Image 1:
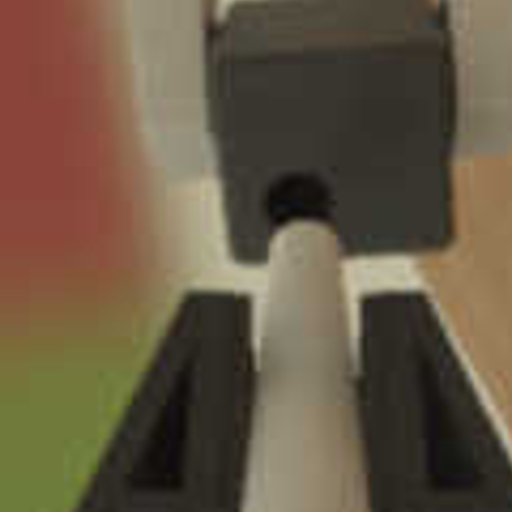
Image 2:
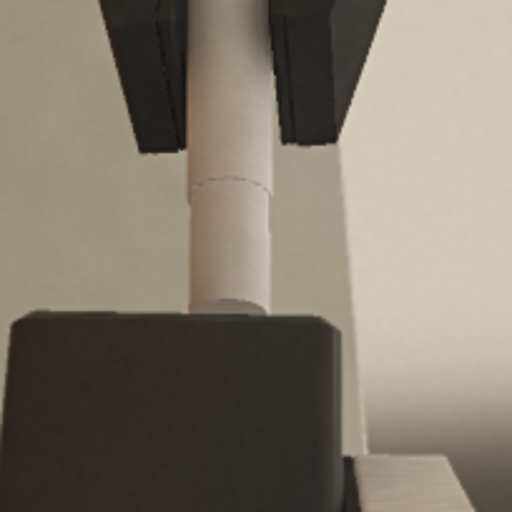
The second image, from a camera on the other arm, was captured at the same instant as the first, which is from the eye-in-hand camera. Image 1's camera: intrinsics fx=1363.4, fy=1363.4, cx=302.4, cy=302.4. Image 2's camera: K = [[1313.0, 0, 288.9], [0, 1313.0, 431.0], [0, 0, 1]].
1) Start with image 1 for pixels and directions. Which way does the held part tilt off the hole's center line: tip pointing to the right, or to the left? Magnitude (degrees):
1 degree left
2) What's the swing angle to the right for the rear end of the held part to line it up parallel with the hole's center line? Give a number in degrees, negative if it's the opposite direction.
-1
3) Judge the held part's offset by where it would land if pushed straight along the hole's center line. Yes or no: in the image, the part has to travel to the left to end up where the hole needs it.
Yes
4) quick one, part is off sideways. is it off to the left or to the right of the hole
to the right
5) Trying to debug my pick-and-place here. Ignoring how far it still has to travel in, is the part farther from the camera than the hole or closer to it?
Farther
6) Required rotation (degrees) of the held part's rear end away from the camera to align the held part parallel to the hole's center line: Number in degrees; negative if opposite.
1
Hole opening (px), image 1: (298, 205)
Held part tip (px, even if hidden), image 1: (305, 253)
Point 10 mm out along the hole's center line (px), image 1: (296, 237)
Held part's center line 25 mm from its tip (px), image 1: (305, 349)
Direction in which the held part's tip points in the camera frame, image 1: [0.00, -0.42, 0.91]
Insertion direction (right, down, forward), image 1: [0.02, -0.44, 0.90]
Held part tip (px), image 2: (229, 315)
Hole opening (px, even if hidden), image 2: (235, 394)
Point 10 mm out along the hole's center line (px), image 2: (237, 304)
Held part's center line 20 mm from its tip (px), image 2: (229, 149)
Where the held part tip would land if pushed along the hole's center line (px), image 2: (226, 402)
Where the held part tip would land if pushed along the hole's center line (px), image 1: (307, 221)
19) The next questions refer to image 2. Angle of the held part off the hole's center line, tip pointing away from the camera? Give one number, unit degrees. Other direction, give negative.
1
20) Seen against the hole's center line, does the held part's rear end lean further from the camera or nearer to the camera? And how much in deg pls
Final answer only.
1 degree nearer
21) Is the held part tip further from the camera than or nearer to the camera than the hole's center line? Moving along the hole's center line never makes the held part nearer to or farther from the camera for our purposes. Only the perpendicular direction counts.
Further
